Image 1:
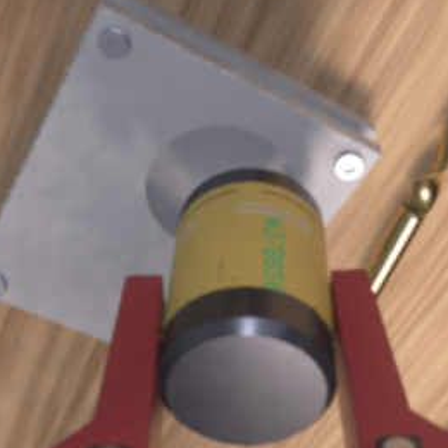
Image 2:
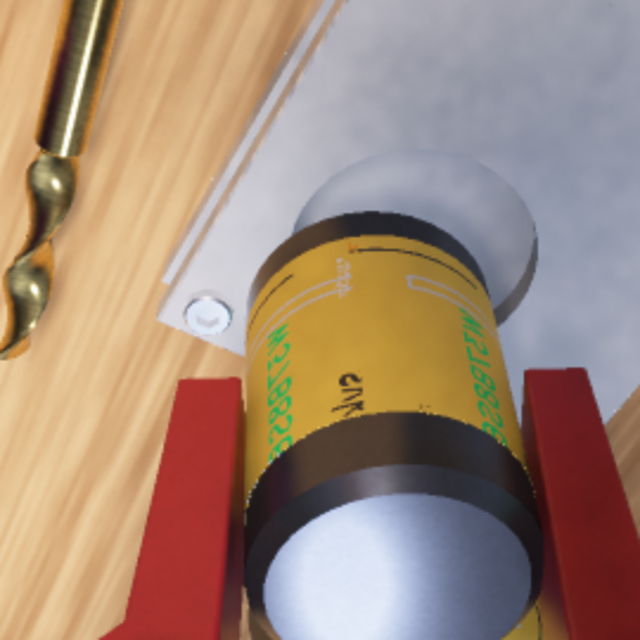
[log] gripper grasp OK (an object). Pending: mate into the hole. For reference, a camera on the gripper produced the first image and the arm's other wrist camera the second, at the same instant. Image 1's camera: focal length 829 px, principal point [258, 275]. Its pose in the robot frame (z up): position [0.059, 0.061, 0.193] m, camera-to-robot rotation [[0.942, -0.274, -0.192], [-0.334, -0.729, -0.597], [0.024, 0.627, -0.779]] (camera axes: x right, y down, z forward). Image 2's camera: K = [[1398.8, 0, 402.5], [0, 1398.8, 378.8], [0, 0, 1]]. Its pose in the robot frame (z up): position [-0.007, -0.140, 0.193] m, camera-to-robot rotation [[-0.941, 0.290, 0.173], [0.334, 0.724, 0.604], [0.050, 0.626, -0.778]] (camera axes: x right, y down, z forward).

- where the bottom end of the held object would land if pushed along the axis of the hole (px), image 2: [364, 255]
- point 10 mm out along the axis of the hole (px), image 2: [417, 301]
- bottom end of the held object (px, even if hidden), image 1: [251, 224]
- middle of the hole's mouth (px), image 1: [221, 192]
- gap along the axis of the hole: 12 mm

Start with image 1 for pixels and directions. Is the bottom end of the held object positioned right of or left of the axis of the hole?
right

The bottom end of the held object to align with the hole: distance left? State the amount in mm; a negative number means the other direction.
7
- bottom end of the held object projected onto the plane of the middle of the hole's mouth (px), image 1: [250, 195]

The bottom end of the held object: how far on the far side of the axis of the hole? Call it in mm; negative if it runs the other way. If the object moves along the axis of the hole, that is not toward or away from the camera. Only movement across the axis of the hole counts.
1

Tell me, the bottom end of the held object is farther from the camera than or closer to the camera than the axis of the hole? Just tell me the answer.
farther
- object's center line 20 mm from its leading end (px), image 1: [249, 283]
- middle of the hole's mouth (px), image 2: [413, 259]
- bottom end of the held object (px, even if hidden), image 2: [367, 306]

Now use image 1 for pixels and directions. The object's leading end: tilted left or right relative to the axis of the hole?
right
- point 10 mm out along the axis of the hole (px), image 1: [220, 217]

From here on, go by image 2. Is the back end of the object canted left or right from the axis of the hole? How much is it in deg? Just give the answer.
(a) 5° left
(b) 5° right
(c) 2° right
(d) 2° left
c

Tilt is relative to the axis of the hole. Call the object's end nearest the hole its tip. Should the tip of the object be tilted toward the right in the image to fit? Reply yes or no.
yes
